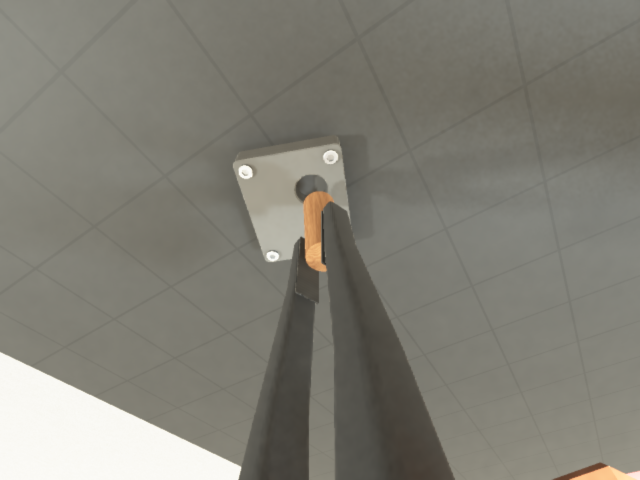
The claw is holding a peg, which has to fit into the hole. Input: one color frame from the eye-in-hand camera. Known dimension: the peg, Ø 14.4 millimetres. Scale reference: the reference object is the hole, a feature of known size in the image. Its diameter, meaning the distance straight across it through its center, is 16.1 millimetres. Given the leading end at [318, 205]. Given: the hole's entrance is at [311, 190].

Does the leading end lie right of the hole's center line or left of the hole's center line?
right

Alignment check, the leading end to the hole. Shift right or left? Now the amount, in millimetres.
left, 3.0 mm

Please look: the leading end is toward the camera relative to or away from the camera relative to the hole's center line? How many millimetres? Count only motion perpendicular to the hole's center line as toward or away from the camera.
away, 2.0 mm

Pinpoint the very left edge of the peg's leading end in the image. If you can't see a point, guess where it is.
[303, 206]

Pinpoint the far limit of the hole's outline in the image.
[312, 204]

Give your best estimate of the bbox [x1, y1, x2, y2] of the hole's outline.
[295, 174, 328, 204]

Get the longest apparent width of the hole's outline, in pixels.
33 px

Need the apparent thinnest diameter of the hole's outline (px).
30 px

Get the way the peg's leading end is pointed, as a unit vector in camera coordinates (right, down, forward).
[-0.06, -0.60, 0.80]

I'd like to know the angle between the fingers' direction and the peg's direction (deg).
5°

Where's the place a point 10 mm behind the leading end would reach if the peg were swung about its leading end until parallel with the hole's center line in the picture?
[319, 216]

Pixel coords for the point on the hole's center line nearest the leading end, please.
[312, 201]

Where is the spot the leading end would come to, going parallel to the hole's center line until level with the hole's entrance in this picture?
[318, 193]

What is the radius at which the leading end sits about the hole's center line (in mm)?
3.6 mm
